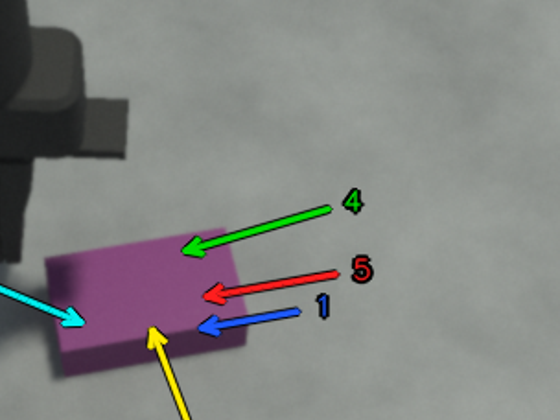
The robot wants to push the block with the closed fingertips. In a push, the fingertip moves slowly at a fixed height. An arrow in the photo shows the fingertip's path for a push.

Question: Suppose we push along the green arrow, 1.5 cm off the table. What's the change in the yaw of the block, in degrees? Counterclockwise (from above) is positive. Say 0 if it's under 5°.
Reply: 8
